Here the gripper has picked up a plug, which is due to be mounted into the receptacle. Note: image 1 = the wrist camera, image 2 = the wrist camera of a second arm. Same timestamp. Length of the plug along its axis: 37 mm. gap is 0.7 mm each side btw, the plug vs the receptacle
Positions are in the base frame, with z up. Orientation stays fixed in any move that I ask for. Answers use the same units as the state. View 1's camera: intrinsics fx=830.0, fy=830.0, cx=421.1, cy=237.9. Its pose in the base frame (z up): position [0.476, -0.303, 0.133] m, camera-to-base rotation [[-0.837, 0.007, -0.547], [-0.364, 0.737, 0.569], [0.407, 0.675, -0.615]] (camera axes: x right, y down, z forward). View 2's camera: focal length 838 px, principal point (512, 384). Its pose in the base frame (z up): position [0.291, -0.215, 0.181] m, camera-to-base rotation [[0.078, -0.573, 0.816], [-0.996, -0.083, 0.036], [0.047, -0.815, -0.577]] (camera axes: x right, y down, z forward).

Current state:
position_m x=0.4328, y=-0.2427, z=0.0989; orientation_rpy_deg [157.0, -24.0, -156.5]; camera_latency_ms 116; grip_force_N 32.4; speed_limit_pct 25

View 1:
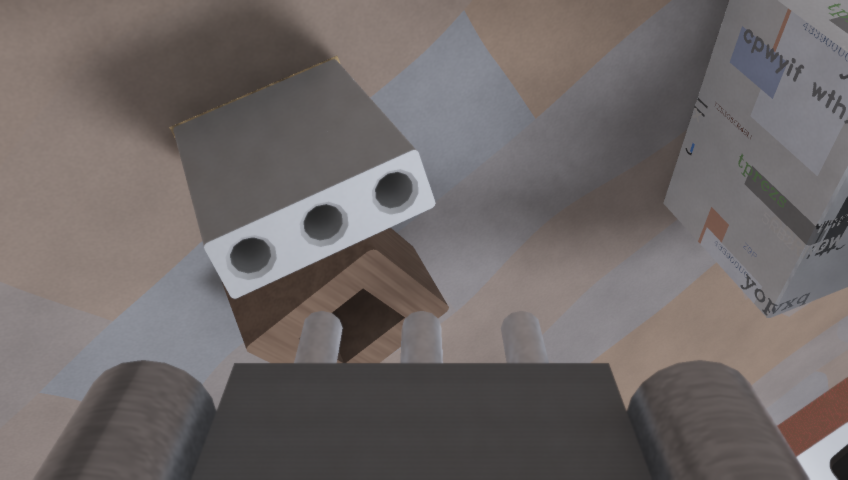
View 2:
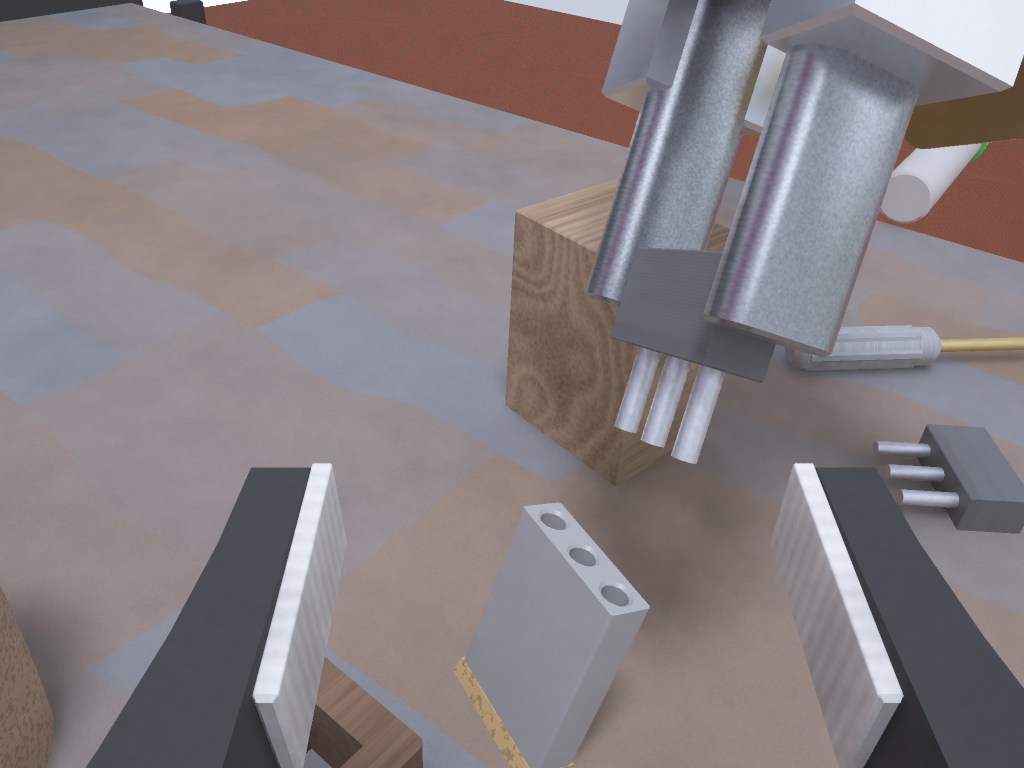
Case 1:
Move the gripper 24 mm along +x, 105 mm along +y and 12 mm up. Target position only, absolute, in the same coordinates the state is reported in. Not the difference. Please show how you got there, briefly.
Now at x=0.4328, y=-0.2427, z=0.0989
Move by x=0.0240, y=0.1050, z=0.0120
x: 0.4328 + 0.0240 = 0.4568
y: -0.2427 + 0.1050 = -0.1377
z: 0.0989 + 0.0120 = 0.1109
Answer: x=0.4568, y=-0.1377, z=0.1109
